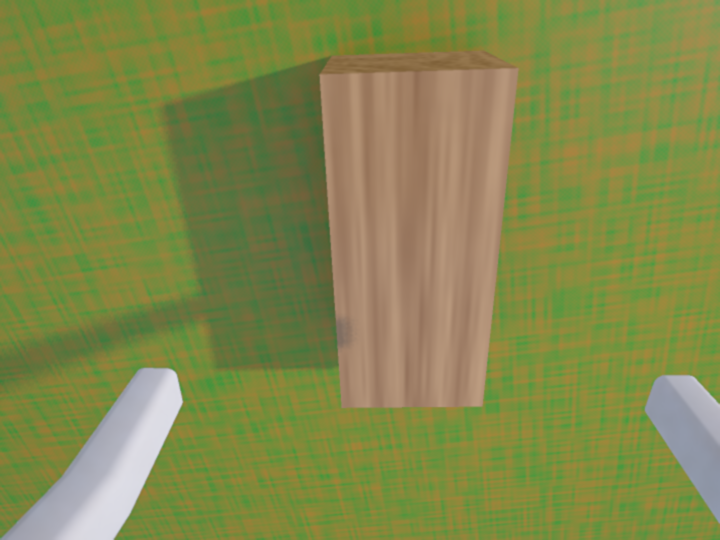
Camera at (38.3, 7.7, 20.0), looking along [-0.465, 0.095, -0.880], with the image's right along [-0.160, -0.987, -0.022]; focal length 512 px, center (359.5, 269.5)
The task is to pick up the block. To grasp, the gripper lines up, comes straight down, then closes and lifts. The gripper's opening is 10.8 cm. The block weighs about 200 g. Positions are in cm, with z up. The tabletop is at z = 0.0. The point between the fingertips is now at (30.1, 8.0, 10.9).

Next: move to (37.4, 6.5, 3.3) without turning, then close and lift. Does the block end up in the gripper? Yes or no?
No

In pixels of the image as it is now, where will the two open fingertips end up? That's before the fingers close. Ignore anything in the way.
(233, 20) and (602, 20)

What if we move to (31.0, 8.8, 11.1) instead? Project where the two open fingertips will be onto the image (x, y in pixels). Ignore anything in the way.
(130, 369) and (617, 376)

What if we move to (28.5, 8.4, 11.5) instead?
(175, 459) and (633, 467)

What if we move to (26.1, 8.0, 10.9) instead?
(228, 503) and (634, 511)

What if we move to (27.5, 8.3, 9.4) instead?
(218, 426) and (603, 432)
